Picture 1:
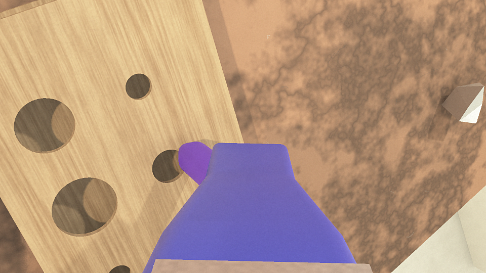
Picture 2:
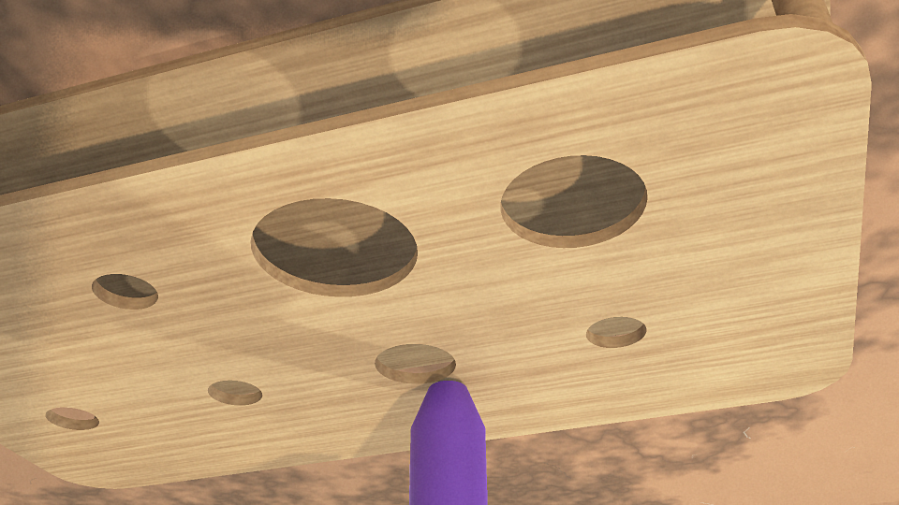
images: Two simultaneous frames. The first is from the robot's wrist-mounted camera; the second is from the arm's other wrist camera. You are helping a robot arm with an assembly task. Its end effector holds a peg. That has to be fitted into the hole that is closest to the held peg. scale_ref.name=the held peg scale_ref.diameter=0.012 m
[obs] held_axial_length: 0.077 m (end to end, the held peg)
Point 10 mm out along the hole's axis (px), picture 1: (179, 176)
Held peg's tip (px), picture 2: (447, 389)
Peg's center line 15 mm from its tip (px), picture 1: (203, 165)

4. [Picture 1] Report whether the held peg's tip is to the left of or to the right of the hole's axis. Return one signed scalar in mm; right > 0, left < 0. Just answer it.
+6.6

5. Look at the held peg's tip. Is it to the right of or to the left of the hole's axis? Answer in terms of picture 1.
Right
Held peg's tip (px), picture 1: (186, 151)
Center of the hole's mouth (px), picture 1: (169, 166)
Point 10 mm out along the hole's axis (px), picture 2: (413, 421)
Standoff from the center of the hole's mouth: 1.1 mm

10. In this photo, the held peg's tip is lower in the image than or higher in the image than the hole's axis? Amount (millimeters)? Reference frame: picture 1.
Higher, 5.1 mm
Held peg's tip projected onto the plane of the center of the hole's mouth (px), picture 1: (185, 150)
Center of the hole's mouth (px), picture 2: (415, 364)
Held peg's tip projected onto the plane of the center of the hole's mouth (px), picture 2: (447, 383)
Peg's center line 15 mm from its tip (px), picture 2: (448, 476)
